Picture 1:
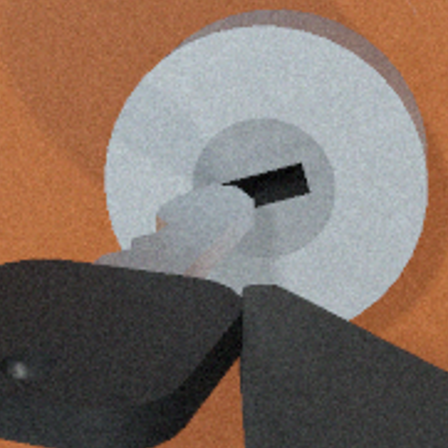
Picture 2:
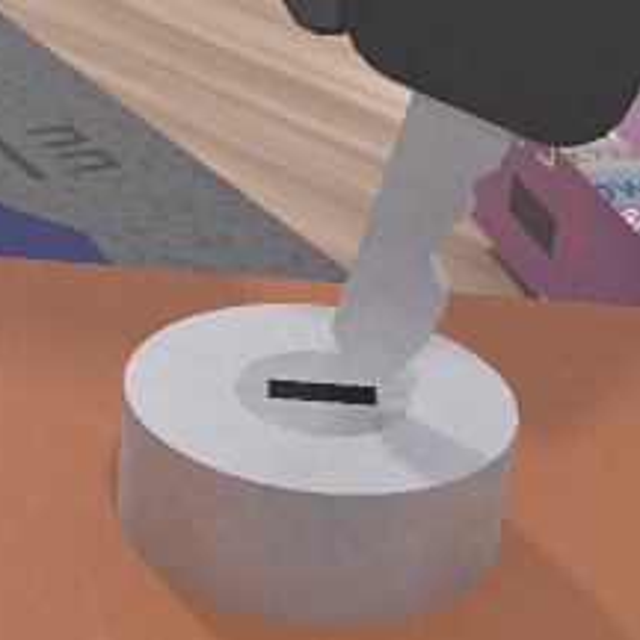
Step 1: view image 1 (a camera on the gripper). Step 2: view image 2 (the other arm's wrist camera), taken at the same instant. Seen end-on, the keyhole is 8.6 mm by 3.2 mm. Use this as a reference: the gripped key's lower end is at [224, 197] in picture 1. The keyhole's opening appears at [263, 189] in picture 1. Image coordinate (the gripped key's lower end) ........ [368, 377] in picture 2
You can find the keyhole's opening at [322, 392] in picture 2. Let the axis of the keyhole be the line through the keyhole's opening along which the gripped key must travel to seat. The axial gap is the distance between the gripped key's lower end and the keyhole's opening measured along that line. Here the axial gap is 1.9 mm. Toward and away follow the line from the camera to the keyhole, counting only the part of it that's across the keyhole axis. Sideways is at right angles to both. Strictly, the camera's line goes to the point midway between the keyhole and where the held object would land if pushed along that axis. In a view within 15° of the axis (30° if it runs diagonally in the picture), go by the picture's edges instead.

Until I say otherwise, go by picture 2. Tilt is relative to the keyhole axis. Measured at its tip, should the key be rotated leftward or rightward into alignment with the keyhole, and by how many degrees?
Rightward, 12°
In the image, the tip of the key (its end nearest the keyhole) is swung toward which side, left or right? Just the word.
left
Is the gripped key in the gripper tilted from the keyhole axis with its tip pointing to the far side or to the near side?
Near side
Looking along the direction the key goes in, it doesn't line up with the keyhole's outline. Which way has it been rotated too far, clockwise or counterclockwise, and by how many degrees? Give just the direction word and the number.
clockwise 18
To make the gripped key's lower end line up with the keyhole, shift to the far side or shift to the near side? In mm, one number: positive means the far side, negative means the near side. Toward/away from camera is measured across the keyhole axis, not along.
0.3
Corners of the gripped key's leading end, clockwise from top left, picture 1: [212, 184], [236, 186], [236, 210], [213, 208]
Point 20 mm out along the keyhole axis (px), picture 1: [235, 252]
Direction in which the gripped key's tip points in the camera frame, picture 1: [0.35, -0.37, 0.86]
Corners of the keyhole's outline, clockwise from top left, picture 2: [267, 379], [375, 387], [377, 406], [268, 398]
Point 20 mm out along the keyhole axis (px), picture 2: [348, 147]
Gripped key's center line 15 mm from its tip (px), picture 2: [433, 201]
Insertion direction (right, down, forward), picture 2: [-0.11, 0.76, 0.64]
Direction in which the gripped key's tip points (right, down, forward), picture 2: [-0.32, 0.74, 0.59]
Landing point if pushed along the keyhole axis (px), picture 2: [366, 399]
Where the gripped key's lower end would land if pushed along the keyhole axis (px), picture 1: [227, 192]
